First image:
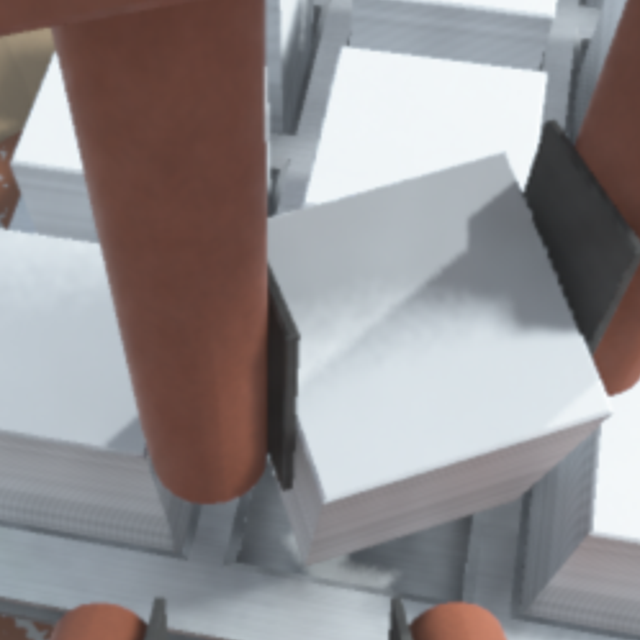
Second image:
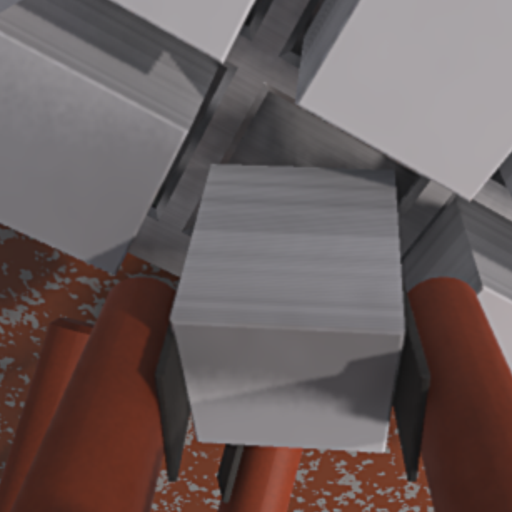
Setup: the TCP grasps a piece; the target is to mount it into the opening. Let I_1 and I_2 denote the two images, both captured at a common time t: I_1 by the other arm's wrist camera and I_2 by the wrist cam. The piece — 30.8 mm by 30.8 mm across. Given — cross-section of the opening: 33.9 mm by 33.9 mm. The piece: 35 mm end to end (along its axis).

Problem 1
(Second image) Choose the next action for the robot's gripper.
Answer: Tilt the piece's tail end 10 degrees toward the viewer, pivoting on its leading end. Roll it 29 degrees clockwise, as seen from its tail end. Then push it straight in.
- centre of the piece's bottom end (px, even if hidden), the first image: (373, 433)
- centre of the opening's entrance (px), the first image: (366, 477)
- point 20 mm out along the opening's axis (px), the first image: (378, 409)
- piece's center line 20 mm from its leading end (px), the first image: (395, 376)
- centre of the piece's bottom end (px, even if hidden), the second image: (302, 233)
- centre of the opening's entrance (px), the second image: (302, 205)
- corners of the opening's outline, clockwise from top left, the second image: (267, 93), (422, 179), (331, 298), (191, 230)
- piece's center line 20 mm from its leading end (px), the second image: (295, 316)
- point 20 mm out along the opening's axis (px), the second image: (297, 262)
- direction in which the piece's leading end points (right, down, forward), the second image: [0.07, -0.70, 0.71]
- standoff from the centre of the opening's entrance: 12 mm
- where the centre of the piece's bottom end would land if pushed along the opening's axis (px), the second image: (305, 201)
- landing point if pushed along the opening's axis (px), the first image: (367, 471)
